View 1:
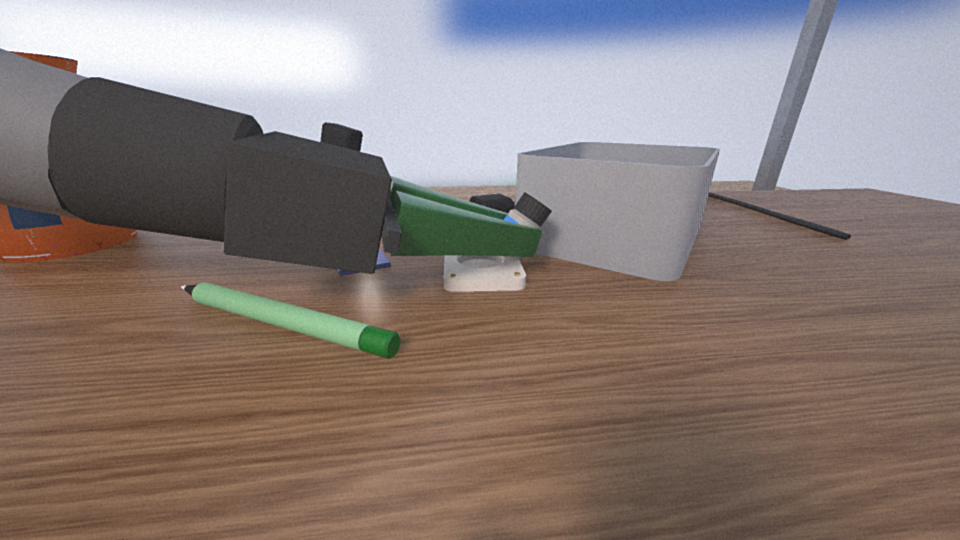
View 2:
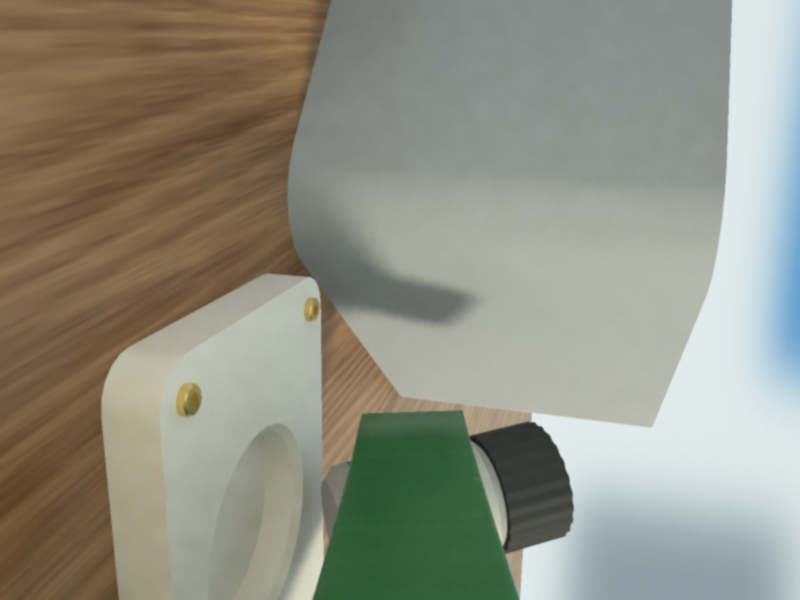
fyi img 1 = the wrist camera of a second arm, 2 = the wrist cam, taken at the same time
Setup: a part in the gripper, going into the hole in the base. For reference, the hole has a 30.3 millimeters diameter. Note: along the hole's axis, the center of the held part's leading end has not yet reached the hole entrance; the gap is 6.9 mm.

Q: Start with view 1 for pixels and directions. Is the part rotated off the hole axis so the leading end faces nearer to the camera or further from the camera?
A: Nearer
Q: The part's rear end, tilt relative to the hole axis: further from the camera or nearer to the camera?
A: Further
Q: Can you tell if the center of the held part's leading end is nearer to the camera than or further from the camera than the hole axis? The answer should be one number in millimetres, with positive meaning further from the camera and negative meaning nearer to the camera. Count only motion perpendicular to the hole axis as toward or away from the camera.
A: -6.1
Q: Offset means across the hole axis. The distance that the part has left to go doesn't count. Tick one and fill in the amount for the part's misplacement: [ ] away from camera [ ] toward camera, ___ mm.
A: Toward camera, 6.1 mm
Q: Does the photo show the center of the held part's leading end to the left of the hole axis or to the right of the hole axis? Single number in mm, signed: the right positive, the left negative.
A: 14.3
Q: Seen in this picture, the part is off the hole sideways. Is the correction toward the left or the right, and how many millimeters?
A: Toward the left, 14.3 mm
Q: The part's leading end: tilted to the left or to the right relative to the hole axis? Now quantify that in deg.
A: 33° left
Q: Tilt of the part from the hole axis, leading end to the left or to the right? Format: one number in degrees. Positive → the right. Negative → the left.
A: -33
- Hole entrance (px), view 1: (480, 258)
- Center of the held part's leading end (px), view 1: (502, 252)
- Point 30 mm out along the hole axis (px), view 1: (481, 215)
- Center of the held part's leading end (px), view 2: (335, 534)
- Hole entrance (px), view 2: (261, 531)
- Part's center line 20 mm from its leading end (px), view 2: (444, 505)
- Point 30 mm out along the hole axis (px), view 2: (455, 566)
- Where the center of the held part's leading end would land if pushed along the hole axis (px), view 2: (297, 528)
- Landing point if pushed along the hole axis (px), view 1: (501, 262)
